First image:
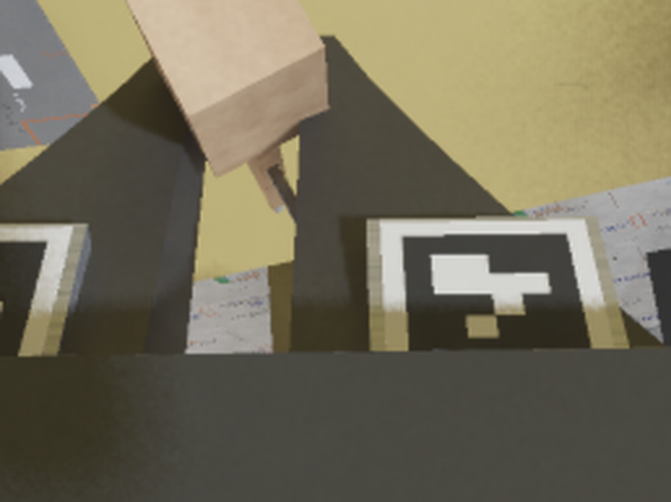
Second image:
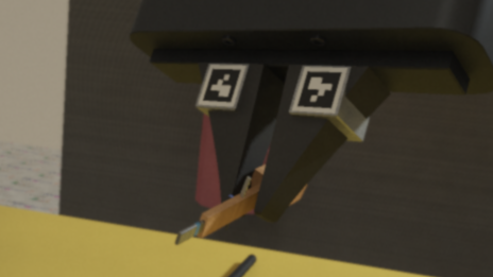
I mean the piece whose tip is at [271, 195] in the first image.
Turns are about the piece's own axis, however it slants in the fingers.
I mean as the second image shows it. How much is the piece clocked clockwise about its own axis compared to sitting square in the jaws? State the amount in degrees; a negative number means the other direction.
28
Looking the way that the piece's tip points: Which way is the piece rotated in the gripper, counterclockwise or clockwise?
Counterclockwise
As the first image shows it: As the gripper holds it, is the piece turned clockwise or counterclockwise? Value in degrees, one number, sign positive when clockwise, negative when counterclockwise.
-28
